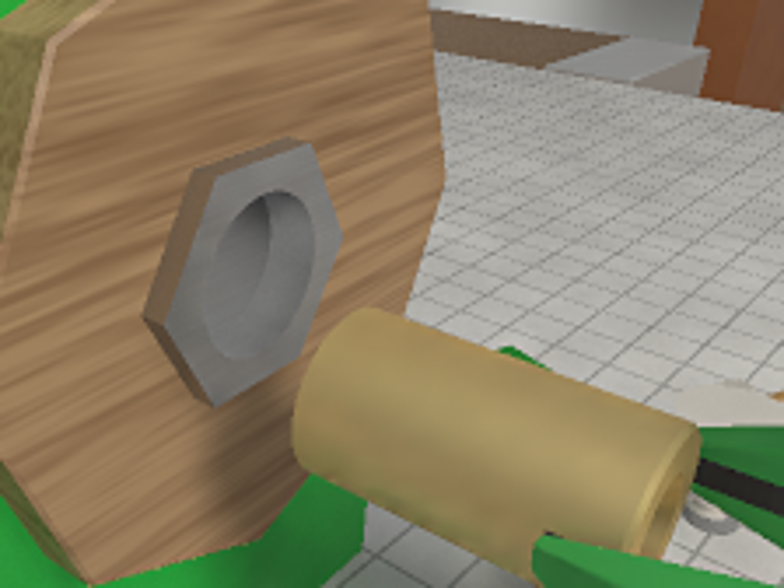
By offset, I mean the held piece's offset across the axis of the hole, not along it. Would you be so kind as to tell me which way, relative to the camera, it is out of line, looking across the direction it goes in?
Toward the camera

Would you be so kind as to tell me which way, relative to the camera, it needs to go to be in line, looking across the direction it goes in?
Away from the camera

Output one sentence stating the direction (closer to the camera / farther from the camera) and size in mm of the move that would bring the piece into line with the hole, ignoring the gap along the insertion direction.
Move it 3 mm farther from the camera.

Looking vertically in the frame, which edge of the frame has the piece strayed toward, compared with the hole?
The bottom edge

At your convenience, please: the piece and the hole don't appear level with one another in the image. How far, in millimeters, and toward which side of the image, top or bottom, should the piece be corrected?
Toward the top, 15 mm
